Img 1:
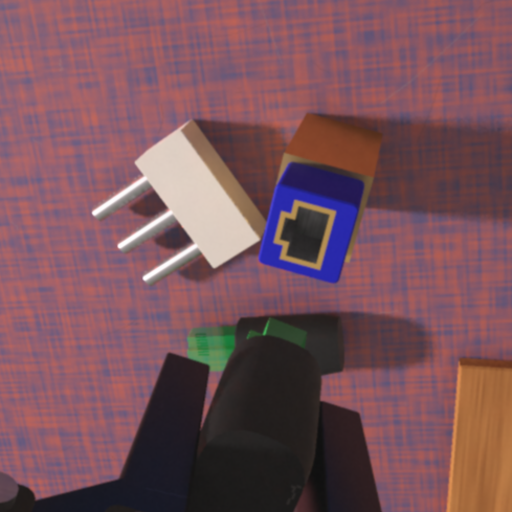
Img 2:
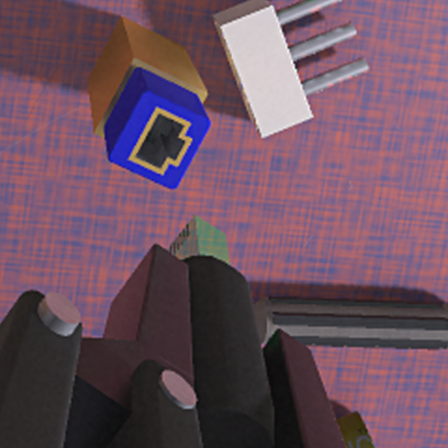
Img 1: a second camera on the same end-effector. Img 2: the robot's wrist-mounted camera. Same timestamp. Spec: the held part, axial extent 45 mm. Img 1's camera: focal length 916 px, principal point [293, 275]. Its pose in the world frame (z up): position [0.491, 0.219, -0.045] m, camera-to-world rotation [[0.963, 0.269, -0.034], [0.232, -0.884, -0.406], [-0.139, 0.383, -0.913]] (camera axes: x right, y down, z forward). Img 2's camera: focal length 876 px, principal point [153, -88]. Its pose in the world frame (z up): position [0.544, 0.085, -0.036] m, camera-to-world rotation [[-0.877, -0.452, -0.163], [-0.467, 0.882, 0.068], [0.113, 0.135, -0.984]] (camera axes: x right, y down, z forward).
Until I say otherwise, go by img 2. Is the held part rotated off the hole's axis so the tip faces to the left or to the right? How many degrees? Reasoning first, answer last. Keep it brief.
Tip at [190, 247]
30 mm back along its center line: [202, 371]
If it were straight, that would be at [222, 354]
The difference has a component of 24.2 px to the left
At about 7.01 px/mm, that's 24.2 / 7.01 = 3.5 mm
Its back end leans asin(3.5 / 30) = 7° that way, so its tip points to the right
So: right, 7 degrees
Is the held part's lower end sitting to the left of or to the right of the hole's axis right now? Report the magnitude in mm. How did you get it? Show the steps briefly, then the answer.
Tip at [190, 247], hole at [159, 141]
Gap along the axis ≈ 52.9 mm
Pushed straight in, it lands at [156, 132]
Its miss has a component of 1.1 px to the left
Scale that way ≈ 4.24 px/mm
Offset = 1.1 / 4.24 = 0.3 mm
So: left, 0.3 mm
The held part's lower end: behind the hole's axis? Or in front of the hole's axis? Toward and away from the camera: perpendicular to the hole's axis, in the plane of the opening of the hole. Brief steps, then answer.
Img 2: tip at [190, 247], hole at [159, 141]
Img 1: tip at [276, 354], hole at [307, 235]
Let g be the gap along the axis, d the offset away from img 2's camera, and s the offset to the right in img 2
s ≈ -0.3 mm
In img 2 it looks 19.0 mm out along the axis: 0.4 g + 0.92 d = 19.0
In img 1 it looks 20.5 mm out along the axis: 0.36 g - 0.61 d + 0.7 s = 20.5
Solving: g = 53.3 mm, d = -2.5 mm
So: in front
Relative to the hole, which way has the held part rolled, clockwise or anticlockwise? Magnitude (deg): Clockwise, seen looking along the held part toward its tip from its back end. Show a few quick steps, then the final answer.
Across its tip, its midline runs from [170, 234] to [210, 259]
Matched to the hole, that would run from [168, 237] to [212, 257]
So it's rolled about 7° clockwise
So: clockwise, 7 degrees
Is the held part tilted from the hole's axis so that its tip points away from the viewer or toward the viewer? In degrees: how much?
toward, 3 degrees
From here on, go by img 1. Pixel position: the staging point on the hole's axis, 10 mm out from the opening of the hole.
[301, 251]
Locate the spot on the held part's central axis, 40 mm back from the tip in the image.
[248, 470]
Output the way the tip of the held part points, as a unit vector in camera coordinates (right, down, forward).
[0.07, -0.28, 0.96]
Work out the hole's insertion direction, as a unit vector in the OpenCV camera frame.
[0.14, -0.38, 0.91]
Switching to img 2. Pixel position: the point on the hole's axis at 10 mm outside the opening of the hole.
[165, 158]
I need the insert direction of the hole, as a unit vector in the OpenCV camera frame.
[-0.11, -0.14, 0.98]
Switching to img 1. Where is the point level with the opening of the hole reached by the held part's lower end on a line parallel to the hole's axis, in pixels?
[313, 243]
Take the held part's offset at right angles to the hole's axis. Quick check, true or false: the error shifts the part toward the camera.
False
